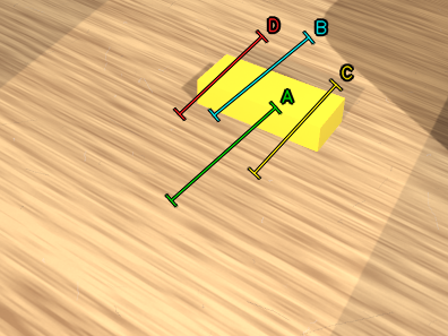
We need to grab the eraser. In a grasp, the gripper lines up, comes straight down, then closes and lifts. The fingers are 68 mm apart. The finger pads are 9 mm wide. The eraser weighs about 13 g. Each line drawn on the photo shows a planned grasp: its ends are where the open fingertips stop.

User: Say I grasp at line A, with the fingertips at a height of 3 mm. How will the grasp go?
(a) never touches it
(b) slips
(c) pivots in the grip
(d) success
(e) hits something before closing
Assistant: e
